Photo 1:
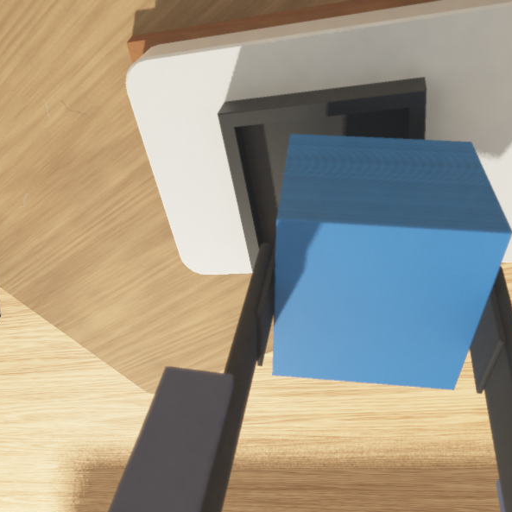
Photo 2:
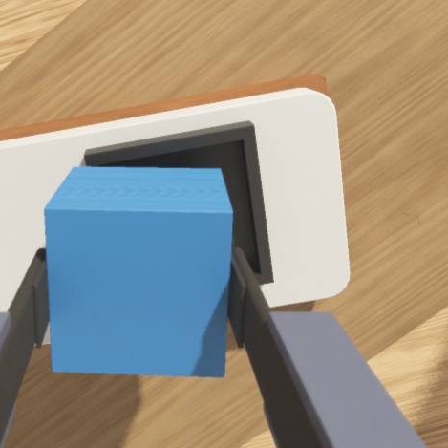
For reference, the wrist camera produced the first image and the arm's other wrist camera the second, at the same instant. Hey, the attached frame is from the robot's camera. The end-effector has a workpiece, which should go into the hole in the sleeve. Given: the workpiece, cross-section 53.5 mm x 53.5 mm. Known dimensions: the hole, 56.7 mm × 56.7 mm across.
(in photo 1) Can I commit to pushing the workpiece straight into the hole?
Not yet. Tilt the workpiece's tail end 3.7° to the left, pivoting on its leading end. Twist it 10.2° anticlockwise, as seen from its tail end. Shift the workpiece 15 mm to the left and 1 mm away from the viewer. Then guide it straight in.
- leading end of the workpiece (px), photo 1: [367, 216]
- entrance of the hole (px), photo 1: [326, 197]
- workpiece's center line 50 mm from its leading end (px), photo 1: [375, 313]
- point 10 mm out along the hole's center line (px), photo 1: [324, 211]
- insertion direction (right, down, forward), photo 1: [0.17, -0.67, 0.72]
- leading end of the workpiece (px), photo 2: [146, 236]
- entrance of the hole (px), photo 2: [182, 221]
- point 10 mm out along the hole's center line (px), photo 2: [183, 229]
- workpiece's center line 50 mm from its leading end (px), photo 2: [137, 295]
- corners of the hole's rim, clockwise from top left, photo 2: [98, 165], [243, 139], [261, 274], [125, 296]
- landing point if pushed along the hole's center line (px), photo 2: [145, 225]
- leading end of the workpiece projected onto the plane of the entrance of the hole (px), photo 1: [368, 196]
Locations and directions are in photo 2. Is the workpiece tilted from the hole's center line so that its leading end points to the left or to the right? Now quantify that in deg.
right, 3.8°
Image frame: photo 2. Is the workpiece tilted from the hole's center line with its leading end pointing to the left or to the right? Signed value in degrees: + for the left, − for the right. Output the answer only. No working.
-3.8
